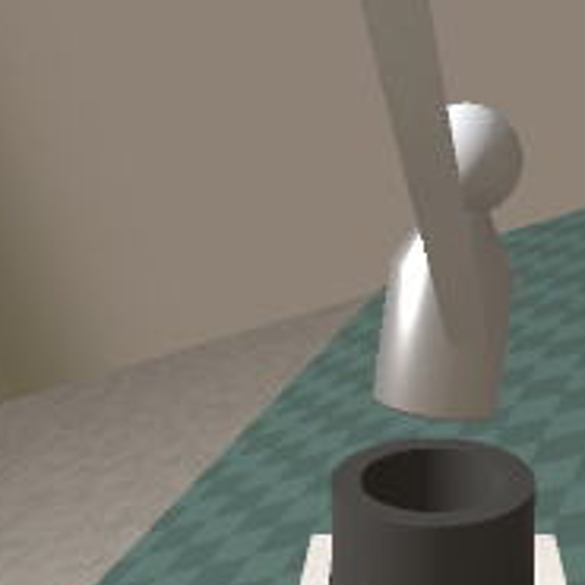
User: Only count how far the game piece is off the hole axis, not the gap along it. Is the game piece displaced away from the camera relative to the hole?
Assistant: Yes

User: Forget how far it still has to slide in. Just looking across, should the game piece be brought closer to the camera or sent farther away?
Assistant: closer

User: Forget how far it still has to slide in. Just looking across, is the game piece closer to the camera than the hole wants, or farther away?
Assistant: farther away

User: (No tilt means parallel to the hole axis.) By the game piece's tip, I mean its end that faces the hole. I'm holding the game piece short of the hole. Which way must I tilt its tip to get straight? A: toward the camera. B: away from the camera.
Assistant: B

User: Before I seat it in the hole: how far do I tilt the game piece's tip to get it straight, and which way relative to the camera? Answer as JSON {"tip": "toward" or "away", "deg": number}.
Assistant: {"tip": "away", "deg": 8.1}

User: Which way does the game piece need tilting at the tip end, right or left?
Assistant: Right

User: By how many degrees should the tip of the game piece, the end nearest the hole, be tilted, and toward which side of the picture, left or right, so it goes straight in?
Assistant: 7.3° to the right

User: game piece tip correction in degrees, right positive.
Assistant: 7.3
